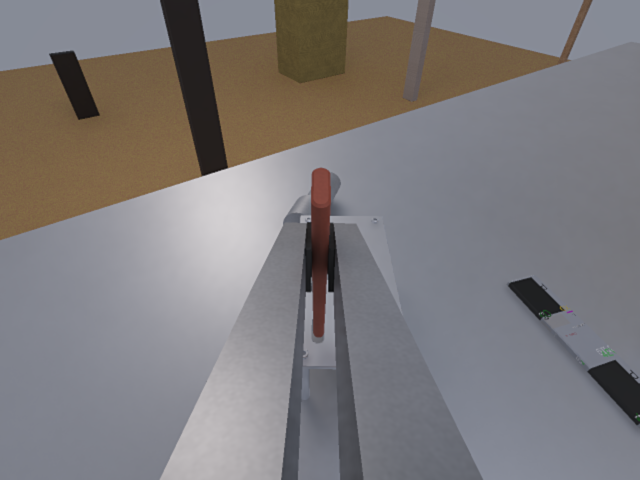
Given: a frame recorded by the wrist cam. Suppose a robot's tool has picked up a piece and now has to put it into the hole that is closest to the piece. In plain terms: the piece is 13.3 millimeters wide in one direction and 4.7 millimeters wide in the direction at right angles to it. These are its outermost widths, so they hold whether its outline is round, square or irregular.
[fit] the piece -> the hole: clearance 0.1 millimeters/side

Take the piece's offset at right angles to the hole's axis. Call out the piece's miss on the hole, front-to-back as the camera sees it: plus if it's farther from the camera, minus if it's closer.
-3.1 mm
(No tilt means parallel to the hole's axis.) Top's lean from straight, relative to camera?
13° toward the camera.
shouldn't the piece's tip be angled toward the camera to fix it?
yes
